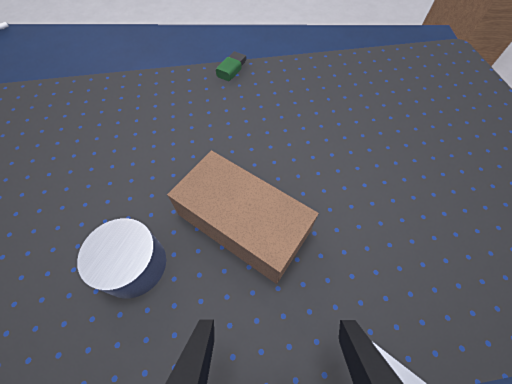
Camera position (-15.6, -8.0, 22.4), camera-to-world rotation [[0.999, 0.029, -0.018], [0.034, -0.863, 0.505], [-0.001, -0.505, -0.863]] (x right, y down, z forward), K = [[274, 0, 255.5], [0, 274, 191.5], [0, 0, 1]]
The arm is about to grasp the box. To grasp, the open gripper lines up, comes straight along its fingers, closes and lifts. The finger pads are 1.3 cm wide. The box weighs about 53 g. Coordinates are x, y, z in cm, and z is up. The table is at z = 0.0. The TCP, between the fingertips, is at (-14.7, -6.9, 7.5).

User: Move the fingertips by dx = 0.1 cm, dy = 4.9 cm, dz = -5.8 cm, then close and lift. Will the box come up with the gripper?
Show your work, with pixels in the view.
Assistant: Open fingertips: (232, 262) and (312, 263)
Their height above the table: 1.7 cm
Way in: clear.
The fingers overlap it by 2.3 cm from their tips.
They meet a corner or a slope.
That's too steep for friction to hold.
Answer: No

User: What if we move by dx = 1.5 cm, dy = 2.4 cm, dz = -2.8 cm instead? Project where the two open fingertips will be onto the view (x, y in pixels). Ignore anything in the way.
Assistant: (247, 289) and (346, 290)

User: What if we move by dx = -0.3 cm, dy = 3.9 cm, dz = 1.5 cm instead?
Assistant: (213, 240) and (332, 241)
